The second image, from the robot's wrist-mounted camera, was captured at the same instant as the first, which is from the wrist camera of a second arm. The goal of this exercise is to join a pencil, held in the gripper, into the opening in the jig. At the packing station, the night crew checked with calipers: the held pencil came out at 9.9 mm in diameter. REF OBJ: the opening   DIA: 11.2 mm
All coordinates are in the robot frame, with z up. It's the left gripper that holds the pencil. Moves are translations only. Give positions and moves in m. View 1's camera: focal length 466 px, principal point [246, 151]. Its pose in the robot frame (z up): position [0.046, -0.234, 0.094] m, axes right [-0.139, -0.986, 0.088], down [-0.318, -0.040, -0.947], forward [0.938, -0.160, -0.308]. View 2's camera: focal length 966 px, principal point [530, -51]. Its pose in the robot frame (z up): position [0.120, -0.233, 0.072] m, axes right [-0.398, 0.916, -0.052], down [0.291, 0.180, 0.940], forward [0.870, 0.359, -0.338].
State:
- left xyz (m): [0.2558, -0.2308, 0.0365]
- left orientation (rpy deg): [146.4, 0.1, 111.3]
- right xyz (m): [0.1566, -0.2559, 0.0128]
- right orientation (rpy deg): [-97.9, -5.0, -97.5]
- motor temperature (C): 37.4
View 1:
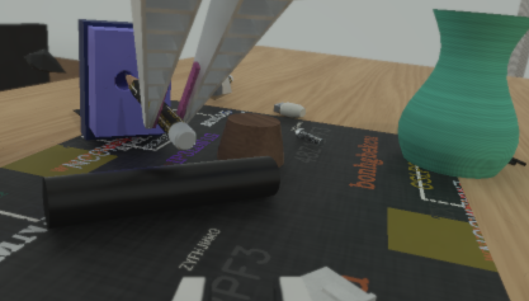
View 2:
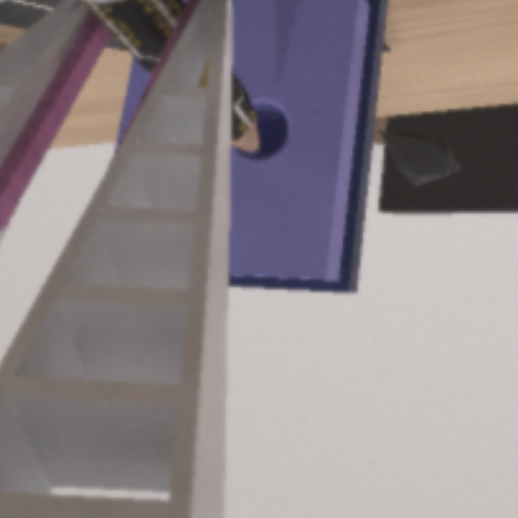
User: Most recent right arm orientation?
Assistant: [-97.9, -5.0, -97.5]
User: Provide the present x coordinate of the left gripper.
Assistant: 0.2558 m
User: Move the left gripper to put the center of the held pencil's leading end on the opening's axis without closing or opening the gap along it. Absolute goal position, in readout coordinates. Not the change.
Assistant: [0.2567, -0.2333, 0.0304]
